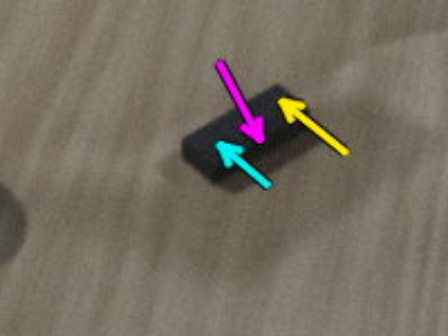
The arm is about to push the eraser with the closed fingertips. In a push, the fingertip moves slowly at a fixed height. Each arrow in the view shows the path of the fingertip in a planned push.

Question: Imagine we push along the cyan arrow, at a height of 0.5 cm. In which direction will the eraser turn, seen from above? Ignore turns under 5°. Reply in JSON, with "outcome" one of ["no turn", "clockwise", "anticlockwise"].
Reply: {"outcome": "clockwise"}
